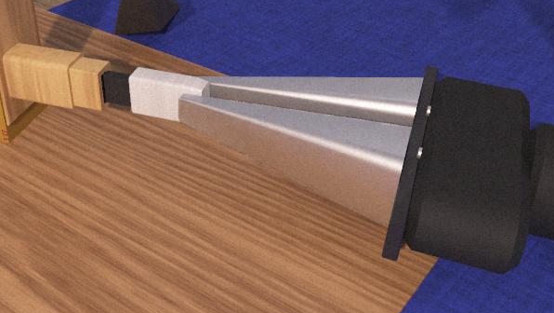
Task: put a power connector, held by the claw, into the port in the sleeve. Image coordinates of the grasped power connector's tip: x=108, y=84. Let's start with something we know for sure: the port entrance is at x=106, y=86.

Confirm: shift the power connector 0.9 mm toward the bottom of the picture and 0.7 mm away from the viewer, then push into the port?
Yes. It's already straight, so go ahead.
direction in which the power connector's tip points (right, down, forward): [-0.92, -0.18, 0.35]
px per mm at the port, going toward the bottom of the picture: 1.9
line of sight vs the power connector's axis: 63 deg
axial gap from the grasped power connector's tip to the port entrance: 1.3 mm
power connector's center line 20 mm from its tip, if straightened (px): x=143, y=91
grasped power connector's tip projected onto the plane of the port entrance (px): x=105, y=84
